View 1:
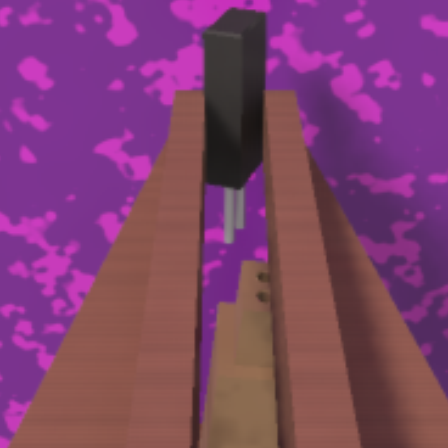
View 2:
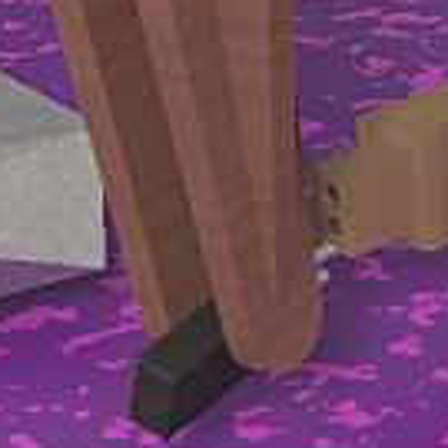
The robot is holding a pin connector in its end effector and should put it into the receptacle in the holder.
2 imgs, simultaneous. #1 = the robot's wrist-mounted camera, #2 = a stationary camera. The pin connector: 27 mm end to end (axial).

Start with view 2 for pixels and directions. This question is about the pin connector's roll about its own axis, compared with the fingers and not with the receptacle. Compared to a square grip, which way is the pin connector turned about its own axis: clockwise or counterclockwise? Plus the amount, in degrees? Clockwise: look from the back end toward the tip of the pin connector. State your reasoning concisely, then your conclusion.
Across its tip, its midline runs from [320, 258] to [331, 265]
Square in the fingers, that would run from [320, 260] to [331, 263]
So it's rolled about 21° clockwise
Final answer: clockwise, 21°
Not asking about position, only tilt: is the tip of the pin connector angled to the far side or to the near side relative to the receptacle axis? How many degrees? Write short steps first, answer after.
If it were straight, the pin connector would be seen about 49° from end-on
It's seen about 49° from end-on
Its back end leans 49 - 49 = 0°
Final answer: 0°
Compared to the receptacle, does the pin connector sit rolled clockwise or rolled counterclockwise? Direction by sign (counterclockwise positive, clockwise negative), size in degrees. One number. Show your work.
Across its tip, its midline runs from [320, 258] to [331, 265]
Matched to the receptacle, that would run from [320, 260] to [331, 263]
So it's rolled about 21° clockwise
Final answer: -21
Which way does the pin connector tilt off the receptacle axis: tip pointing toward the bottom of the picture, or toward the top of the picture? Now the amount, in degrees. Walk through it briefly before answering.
Tip at [326, 262]
20 mm back along its center line: [197, 363]
If it were straight, that would be at [176, 329]
The difference has a component of 39.2 px toward the bottom of the picture
At about 10.73 px/mm, that's 39.2 / 10.73 = 3.7 mm
Its back end leans asin(3.7 / 20) = 11° that way, so its tip points toward the top of the picture
Final answer: up, 11°
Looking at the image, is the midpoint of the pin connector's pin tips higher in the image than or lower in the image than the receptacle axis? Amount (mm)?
lower, 4.4 mm
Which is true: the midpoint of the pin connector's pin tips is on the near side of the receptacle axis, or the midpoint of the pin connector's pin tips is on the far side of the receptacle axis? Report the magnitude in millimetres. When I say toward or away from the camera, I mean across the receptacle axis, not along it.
near side, 2.4 mm
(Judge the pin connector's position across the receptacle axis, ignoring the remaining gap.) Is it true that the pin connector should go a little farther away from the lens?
Yes
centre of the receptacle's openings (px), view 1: [264, 286]
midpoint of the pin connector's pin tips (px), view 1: [234, 232]
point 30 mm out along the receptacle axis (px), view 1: [299, 74]
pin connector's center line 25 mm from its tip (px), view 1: [235, 36]
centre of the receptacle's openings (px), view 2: [332, 211]
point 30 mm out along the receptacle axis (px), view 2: [106, 309]
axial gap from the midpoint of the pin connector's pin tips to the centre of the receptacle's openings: 5.6 mm
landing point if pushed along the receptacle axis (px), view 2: [365, 244]
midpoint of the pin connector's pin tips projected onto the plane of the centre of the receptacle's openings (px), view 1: [229, 268]
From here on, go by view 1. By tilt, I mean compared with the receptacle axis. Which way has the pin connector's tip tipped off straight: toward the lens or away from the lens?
Toward the lens, by 8°.
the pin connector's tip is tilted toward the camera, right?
yes
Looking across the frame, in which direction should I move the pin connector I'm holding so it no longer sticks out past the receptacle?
To the right.
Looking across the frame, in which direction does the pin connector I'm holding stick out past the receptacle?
To the left.
